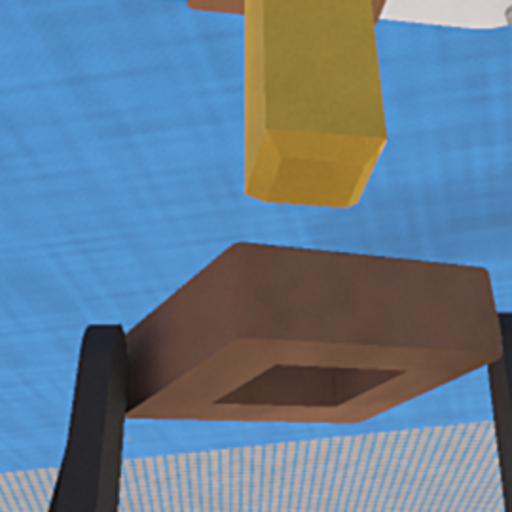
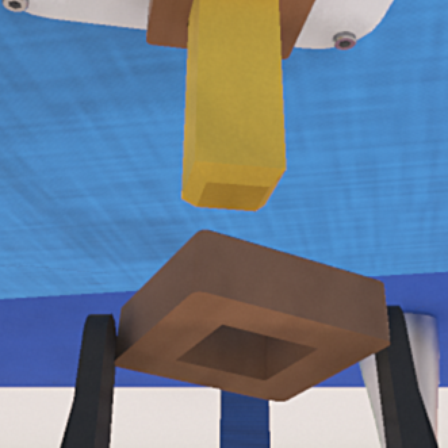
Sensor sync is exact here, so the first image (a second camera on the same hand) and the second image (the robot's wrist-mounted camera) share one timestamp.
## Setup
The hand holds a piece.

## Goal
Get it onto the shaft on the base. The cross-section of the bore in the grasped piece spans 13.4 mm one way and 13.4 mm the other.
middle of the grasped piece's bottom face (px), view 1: (300, 301)
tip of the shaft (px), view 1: (315, 183)
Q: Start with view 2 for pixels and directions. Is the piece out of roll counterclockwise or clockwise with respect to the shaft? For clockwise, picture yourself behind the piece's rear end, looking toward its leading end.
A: clockwise
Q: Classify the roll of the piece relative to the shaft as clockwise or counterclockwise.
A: clockwise
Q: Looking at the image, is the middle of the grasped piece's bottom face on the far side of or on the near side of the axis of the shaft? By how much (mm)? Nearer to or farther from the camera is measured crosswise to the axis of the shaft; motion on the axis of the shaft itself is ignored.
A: far side, 1 mm
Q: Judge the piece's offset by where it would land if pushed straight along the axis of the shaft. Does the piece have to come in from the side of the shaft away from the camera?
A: Yes
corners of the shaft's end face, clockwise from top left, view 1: (281, 157), (365, 164), (346, 208), (266, 202)
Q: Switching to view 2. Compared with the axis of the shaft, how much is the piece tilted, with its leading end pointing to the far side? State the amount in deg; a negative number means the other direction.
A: 8.3
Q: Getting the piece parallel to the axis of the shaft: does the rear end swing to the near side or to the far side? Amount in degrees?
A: far side, 8.3 degrees
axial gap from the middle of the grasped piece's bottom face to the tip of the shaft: 14 mm
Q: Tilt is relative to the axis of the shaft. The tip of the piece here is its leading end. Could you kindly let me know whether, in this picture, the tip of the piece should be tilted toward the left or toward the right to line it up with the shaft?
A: The tip should be tilted toward the left.
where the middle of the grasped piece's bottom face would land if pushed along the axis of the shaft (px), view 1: (295, 179)
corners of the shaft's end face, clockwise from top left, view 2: (206, 181), (269, 187), (255, 211), (196, 207)
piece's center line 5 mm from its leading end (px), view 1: (305, 355)
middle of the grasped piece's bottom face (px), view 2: (247, 295)
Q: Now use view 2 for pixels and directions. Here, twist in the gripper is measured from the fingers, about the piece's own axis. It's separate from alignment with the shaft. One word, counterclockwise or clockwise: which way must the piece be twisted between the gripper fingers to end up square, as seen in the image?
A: counterclockwise
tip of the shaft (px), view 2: (231, 197)
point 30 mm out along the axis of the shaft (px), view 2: (231, 430)
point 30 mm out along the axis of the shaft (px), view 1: (332, 486)
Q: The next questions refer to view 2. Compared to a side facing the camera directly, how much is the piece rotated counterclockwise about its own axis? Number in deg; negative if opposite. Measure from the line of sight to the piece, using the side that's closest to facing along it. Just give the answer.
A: -27.5
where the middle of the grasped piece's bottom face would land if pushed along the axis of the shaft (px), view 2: (246, 200)
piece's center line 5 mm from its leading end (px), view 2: (246, 332)
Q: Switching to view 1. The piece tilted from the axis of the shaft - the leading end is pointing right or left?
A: left
